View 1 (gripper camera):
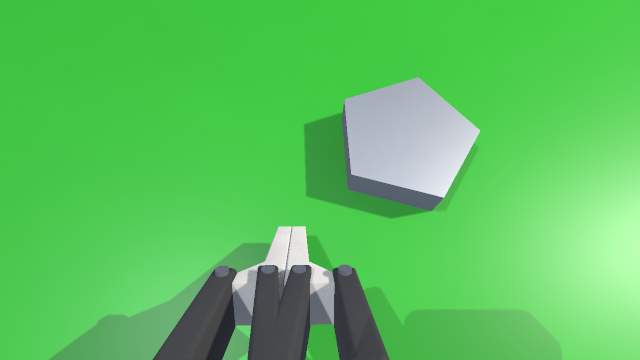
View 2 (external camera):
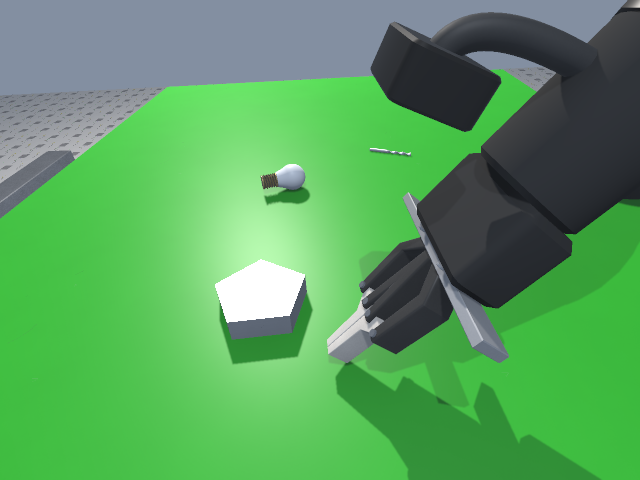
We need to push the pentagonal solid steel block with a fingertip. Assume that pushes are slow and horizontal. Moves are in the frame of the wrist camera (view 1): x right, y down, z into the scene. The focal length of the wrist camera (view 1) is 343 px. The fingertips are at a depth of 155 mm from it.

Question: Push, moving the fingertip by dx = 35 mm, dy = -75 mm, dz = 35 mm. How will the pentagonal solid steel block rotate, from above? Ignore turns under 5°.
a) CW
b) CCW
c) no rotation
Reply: a
